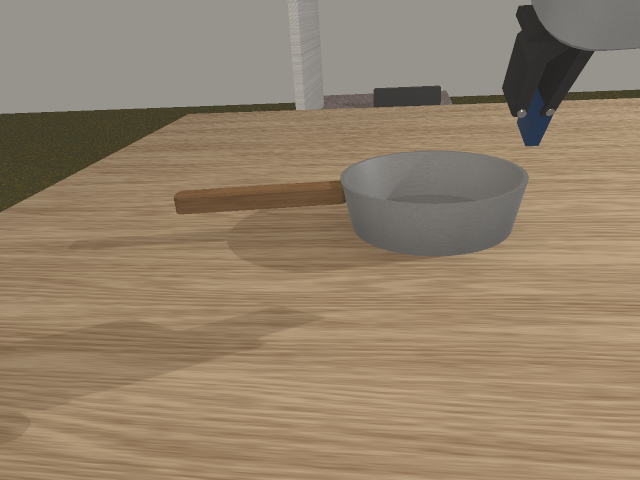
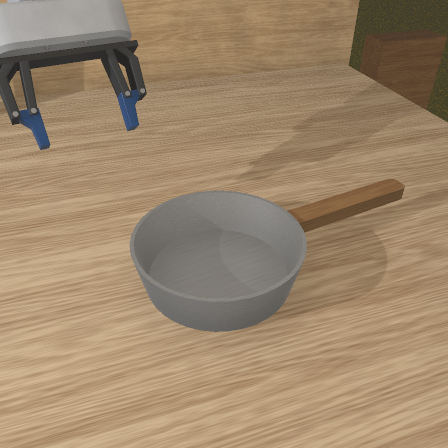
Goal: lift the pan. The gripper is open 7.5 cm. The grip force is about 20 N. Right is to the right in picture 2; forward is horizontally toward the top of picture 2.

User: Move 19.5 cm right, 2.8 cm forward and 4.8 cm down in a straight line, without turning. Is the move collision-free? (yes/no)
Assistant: yes
